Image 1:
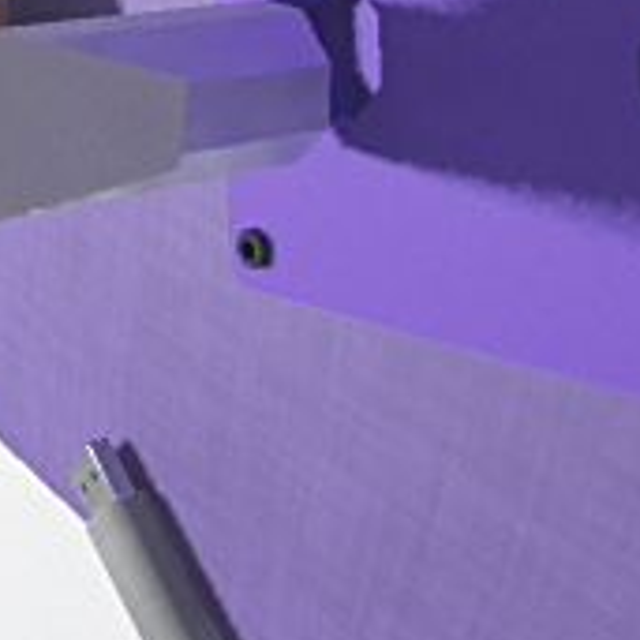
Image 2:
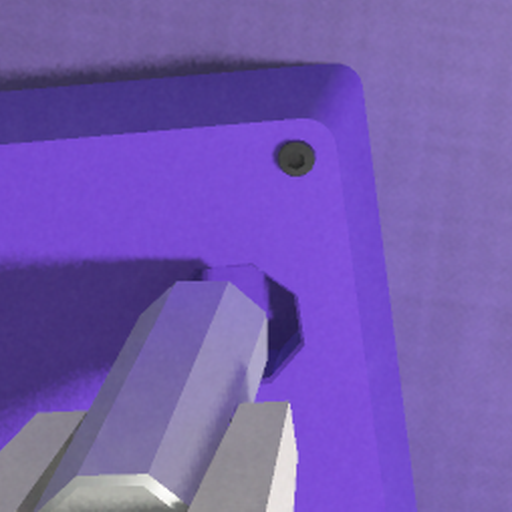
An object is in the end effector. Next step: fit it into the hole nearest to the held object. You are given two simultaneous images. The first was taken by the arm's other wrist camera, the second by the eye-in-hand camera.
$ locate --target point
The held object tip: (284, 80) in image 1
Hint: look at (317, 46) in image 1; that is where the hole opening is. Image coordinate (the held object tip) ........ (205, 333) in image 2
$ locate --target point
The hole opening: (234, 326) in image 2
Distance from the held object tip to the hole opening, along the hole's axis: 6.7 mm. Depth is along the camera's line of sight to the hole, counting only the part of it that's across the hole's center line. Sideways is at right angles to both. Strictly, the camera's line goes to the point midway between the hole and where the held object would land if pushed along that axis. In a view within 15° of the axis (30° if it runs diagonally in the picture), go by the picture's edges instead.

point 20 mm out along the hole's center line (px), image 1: (173, 68)
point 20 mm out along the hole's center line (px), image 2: (196, 403)
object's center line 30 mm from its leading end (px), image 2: (151, 463)
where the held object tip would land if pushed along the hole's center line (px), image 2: (218, 310)
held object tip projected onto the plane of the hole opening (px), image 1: (330, 72)

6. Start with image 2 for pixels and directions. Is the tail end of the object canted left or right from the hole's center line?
right

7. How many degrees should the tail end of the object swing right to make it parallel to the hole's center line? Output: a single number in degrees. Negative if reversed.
-3

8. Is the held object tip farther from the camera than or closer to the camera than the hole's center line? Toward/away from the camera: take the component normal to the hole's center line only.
closer

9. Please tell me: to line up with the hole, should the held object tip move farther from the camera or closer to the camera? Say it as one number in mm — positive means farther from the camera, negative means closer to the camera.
1.4
